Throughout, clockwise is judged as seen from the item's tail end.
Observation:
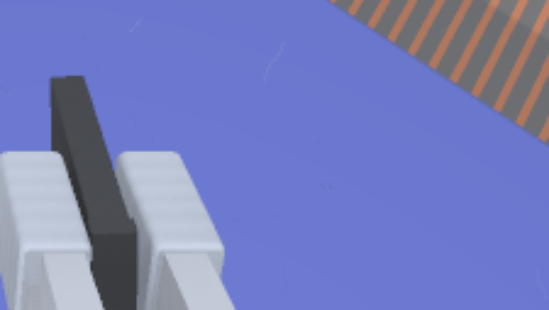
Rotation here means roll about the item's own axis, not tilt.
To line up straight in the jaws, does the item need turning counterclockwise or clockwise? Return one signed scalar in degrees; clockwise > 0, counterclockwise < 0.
6.1
